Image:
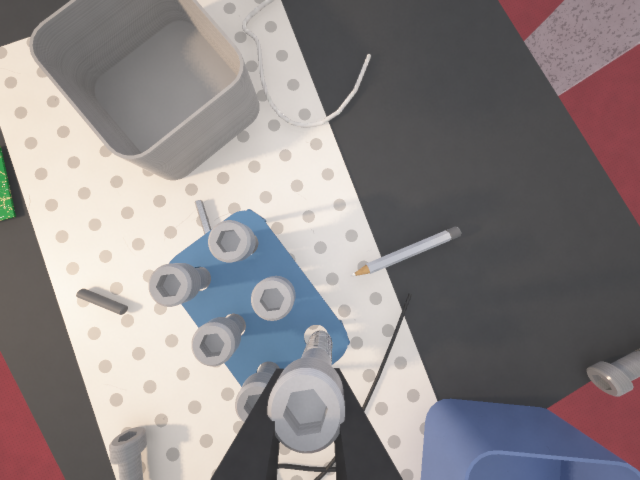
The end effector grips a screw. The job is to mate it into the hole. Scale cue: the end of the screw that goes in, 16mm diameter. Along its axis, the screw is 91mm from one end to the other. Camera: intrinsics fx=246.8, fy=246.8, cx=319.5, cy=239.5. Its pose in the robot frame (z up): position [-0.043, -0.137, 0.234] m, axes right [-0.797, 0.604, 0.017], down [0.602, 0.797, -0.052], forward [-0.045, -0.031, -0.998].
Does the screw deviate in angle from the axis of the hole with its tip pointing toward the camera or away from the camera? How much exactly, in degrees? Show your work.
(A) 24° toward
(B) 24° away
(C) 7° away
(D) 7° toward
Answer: If it were straight, the screw would be seen about 20° from end-on
It's seen about 13° from end-on
Its back end leans 20 - 13 = 7° toward the camera, so its tip points away from the camera
So: C

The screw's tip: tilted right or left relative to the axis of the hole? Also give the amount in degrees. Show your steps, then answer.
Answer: Tip at [320, 342]
50 mm back along its center line: [315, 367]
If it were straight, that would be at [322, 380]
The difference has a component of 7.2 px left
At about 2.12 px/mm, that's 7.2 / 2.12 = 3.4 mm
Its back end leans asin(3.4 / 50) = 4° that way, so its tip points right
So: 4° right

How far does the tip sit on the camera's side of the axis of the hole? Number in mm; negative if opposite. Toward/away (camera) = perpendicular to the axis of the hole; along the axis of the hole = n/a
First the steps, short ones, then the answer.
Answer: Tip at [320, 342], hole at [316, 337]
Gap along the axis ≈ 10.3 mm
Pushed straight in, it lands at [320, 336]
Its miss has a component of 0.2 px toward the camera
Scale that way ≈ 1.43 px/mm
Offset = 0.2 / 1.43 = 0.1 mm
So: +0.1

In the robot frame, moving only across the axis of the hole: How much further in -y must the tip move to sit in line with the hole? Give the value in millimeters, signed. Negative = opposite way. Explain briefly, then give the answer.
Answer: Move right ≈ -3.0 mm, along [-0.82, 0.58, 0.00]
Move away from the camera ≈ 0.1 mm, along [0.58, 0.82, 0.00]
y: -3.0 × 0.58 + 0.1 × 0.82 = -1.7 mm
So: +1.7

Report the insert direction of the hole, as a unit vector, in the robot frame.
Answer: [0.00, 0.00, -1.00]

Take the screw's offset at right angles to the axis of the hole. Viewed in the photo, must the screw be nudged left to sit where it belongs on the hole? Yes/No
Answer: Yes

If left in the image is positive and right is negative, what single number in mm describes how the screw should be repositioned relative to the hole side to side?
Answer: +3.0 mm

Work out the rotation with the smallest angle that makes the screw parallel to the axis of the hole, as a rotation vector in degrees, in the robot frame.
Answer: [-8, 1, 0]
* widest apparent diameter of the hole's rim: 25 px
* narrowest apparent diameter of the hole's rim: 24 px
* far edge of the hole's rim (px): [316, 349]
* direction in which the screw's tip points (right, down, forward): [0.05, 0.17, 0.98]
